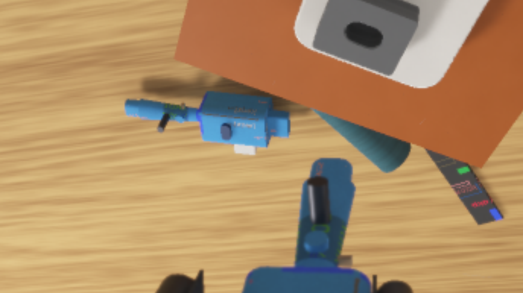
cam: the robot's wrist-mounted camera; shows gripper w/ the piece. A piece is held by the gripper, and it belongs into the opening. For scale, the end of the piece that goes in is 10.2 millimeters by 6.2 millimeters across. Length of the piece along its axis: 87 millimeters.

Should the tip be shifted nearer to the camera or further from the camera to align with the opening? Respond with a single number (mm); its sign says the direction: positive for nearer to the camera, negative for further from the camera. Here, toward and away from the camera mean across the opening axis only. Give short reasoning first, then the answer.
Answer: Tip at [332, 167], opening at [363, 35]
Gap along the axis ≈ 49.2 mm
Pushed straight in, it lands at [358, 47]
Its miss has a component of 13.2 px further from the camera
Scale that way ≈ 2.73 px/mm
Offset = 13.2 / 2.73 = 4.8 mm
=> 4.8
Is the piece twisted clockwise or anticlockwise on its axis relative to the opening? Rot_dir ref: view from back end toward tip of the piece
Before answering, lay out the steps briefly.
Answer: Across its tip, its midline runs from [312, 167] to [351, 167]
Matched to the opening, that would run from [313, 161] to [350, 173]
So it's rolled about 23° anticlockwise
=> anticlockwise
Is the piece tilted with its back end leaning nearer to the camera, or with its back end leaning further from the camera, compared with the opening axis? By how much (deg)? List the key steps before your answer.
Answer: Tip at [332, 167]
30 mm back along its center line: [317, 255]
If it were straight, that would be at [310, 269]
The difference has a component of 13.0 px nearer to the camera
At about 2.82 px/mm, that's 13.0 / 2.82 = 4.6 mm
Its back end leans asin(4.6 / 30) = 9° that way, so its tip points further from the camera
=> 9° nearer
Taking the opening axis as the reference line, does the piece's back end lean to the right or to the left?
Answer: right
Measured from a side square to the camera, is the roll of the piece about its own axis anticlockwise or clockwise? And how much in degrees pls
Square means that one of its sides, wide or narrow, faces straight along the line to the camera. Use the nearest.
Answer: 10° anticlockwise
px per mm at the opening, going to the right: 3.4
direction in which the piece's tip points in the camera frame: [0.04, -0.53, 0.84]
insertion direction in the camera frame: [0.10, -0.65, 0.75]
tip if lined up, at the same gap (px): [338, 154]
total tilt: 9°
